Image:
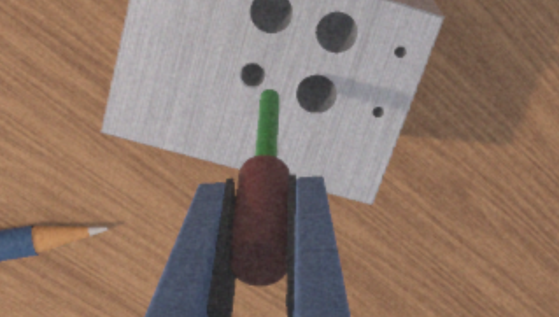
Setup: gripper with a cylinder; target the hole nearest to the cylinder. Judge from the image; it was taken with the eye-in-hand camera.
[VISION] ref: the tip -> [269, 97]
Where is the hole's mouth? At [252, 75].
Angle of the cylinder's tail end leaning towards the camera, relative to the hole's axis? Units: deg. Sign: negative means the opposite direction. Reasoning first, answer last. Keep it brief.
Tip at [269, 97]
50 mm back along its center line: [261, 221]
If it were straight, that would be at [264, 194]
The difference has a component of 27.9 px further from the camera
At about 4.93 px/mm, that's 27.9 / 4.93 = 5.7 mm
Its tail end leans asin(5.7 / 50) = 7° that way, so its tip points nearer to the camera
Answer: -7
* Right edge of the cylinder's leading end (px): [279, 98]
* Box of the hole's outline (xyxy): [240, 64, 265, 87]
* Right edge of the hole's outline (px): [265, 77]
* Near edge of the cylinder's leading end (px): [270, 89]
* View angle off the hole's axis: 19 deg
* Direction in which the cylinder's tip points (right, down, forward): [-0.04, -0.55, 0.83]
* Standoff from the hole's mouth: 16.0 mm
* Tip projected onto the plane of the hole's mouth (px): [271, 76]
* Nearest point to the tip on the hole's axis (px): [250, 97]
